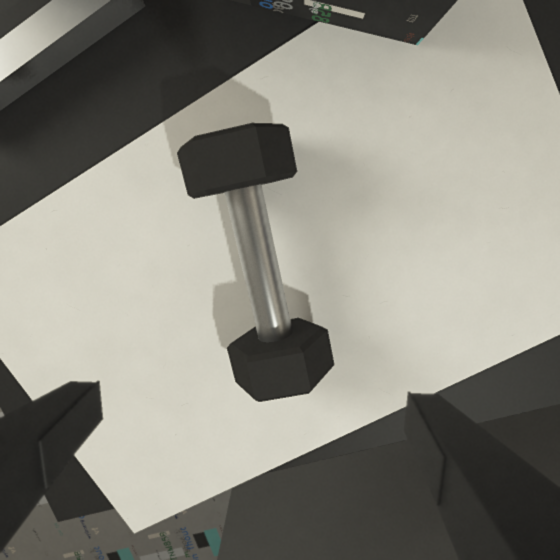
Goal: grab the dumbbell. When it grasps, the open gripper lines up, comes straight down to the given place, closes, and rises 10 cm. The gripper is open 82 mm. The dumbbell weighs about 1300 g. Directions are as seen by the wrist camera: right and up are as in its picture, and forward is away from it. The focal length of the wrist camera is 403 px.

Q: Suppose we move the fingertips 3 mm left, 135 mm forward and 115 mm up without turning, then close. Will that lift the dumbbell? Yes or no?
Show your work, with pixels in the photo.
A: Open fingertips: (195, 144) and (330, 146)
Their height above the table: 35 mm
Way in: a finger hits the dumbbell at (187, 144).
Answer: No

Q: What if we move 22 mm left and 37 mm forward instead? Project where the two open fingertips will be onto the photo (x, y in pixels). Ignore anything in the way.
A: (85, 369) and (311, 377)

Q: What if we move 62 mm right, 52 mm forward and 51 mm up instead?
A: (313, 234) and (520, 239)

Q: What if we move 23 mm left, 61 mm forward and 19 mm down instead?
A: (112, 401) and (305, 408)

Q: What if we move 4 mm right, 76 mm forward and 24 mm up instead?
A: (182, 298) and (361, 303)
